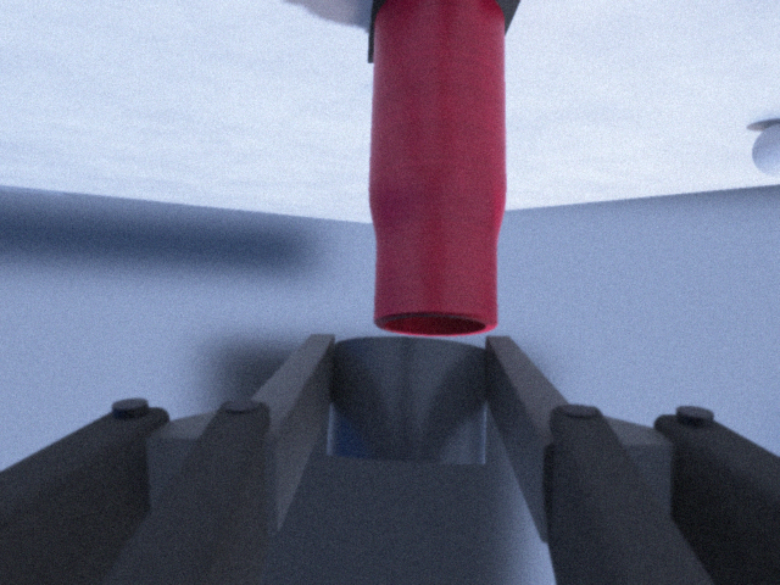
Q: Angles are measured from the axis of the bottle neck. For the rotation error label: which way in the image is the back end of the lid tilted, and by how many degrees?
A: Left, 2°

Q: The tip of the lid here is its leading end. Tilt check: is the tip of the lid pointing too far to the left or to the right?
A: right

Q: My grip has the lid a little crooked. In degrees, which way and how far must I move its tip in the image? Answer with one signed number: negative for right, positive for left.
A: 2°

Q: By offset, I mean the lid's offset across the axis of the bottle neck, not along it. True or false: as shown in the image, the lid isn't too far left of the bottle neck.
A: False

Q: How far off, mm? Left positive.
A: 5.5 mm

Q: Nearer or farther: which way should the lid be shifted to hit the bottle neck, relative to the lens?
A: Farther
